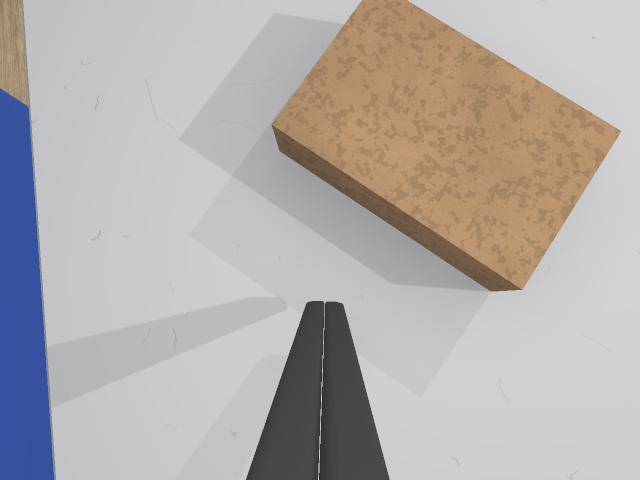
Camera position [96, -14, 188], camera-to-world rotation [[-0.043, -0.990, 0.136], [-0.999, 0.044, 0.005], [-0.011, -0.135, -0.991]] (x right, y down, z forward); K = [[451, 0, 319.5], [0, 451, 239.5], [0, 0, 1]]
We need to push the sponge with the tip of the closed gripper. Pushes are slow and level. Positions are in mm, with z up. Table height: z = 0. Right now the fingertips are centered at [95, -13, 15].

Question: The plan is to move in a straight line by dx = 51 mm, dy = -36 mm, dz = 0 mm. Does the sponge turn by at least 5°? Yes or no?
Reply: No
